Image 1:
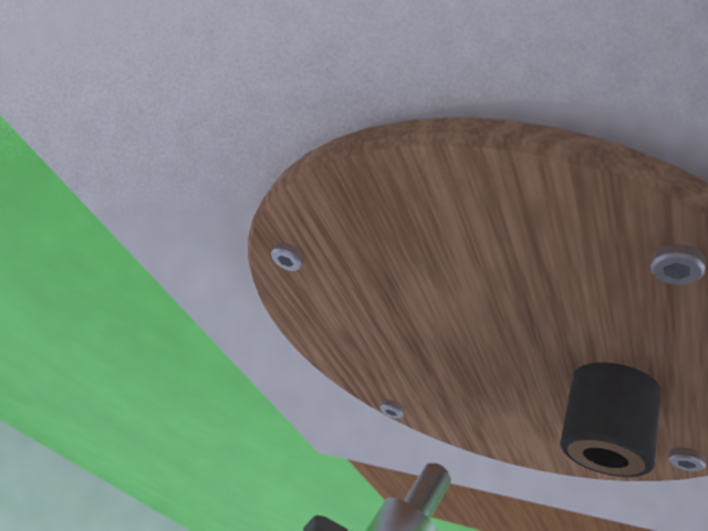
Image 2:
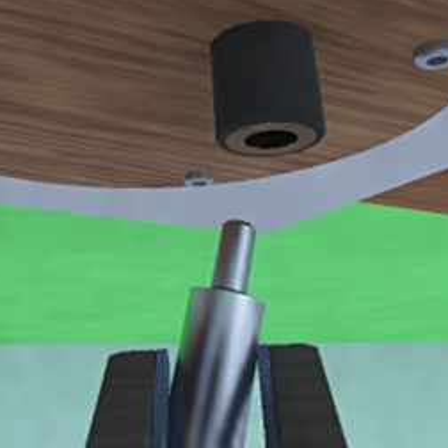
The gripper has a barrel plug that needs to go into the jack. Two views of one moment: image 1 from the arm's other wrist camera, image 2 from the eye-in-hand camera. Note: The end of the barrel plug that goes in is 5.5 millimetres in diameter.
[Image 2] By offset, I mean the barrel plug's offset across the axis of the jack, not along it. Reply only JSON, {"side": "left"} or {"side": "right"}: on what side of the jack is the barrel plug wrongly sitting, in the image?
{"side": "left"}
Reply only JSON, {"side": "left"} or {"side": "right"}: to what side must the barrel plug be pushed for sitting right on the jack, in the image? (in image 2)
{"side": "right"}
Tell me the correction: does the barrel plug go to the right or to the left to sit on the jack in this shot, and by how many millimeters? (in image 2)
To the right, 5 millimeters
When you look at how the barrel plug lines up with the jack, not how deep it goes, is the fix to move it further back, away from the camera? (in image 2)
No
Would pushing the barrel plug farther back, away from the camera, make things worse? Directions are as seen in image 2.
Yes
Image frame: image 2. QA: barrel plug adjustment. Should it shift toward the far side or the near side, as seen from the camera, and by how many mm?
Near side, 35 mm
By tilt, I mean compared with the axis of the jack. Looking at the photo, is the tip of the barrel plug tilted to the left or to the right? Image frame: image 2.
To the right.
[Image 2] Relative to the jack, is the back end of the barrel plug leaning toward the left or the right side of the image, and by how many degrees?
Toward the left side, 14 degrees
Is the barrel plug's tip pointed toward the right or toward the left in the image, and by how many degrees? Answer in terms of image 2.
Toward the right, 14°
